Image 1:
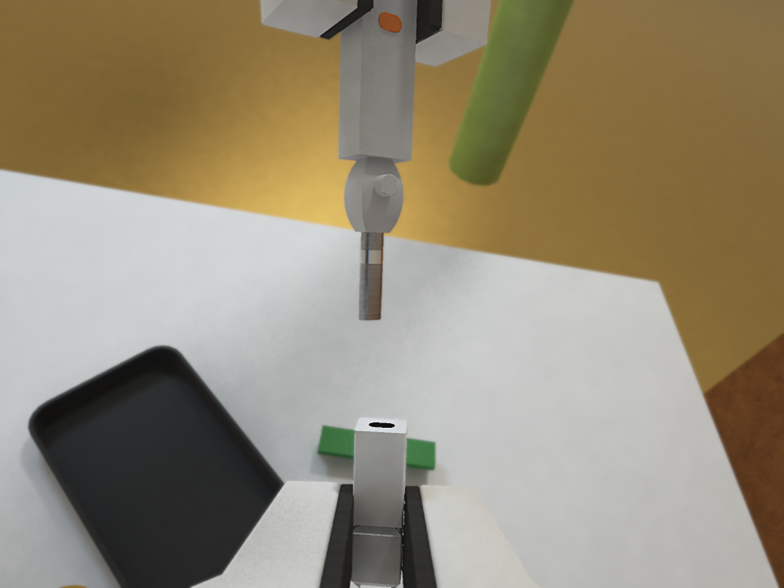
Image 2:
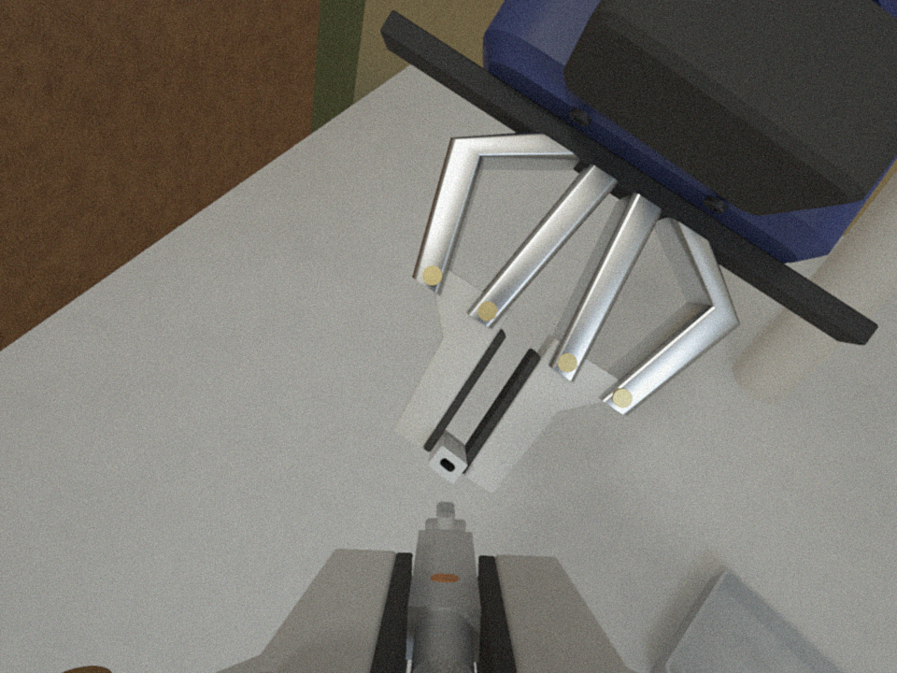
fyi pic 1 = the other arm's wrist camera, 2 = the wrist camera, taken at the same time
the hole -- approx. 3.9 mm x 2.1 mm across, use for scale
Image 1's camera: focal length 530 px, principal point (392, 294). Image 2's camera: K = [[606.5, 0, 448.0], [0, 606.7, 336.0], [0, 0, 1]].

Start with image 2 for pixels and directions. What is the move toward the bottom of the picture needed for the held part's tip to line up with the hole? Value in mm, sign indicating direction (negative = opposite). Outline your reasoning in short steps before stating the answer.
Tip at (445, 506), hole at (447, 465)
Gap along the axis ≈ 14.8 mm
Pushed straight in, it lands at (445, 485)
Its miss has a component of 20.9 px toward the bottom of the picture
Scale that way ≈ 4.44 px/mm
Offset = 20.9 / 4.44 = 4.7 mm
Final answer: -4.7
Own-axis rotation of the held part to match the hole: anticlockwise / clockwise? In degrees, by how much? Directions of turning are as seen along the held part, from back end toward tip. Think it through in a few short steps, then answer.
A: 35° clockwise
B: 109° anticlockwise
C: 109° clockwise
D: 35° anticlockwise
Across its tip, its midline runs from (436, 505) to (454, 506)
Matched to the hole, that would run from (438, 500) to (452, 511)
So it's rolled about 35° anticlockwise
Final answer: A
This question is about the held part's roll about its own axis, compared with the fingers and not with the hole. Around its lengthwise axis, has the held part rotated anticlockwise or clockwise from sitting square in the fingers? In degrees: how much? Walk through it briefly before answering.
Across its tip, its midline runs from (436, 505) to (454, 506)
Square in the fingers, that would run from (436, 505) to (454, 506)
So it's rolled about 0°
Final answer: 0°
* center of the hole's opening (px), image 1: (381, 425)
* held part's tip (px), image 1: (369, 319)
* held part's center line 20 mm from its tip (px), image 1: (373, 183)
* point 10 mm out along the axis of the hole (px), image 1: (384, 357)
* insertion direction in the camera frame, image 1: [-0.03, 0.99, 0.11]
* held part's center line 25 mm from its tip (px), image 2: (444, 554)
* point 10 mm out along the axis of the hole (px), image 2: (447, 476)
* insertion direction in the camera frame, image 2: [0.00, -0.03, 1.00]
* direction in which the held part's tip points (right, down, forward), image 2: [0.00, -0.03, 1.00]
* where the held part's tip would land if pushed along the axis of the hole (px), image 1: (367, 415)
